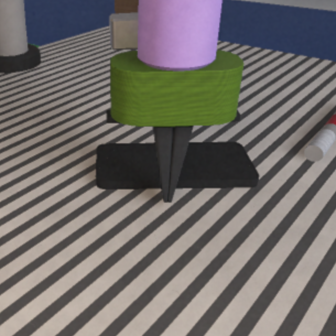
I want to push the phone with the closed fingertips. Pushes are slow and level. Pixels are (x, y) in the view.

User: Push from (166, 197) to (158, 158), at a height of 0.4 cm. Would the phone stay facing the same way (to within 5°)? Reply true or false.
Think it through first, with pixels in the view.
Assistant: In the view, it goes mostly up.
The center of mass is at (172, 164).
The push's line passes left of the center of mass.
Pushing up, left of the center of mass, turns it clockwise.
Answer: false
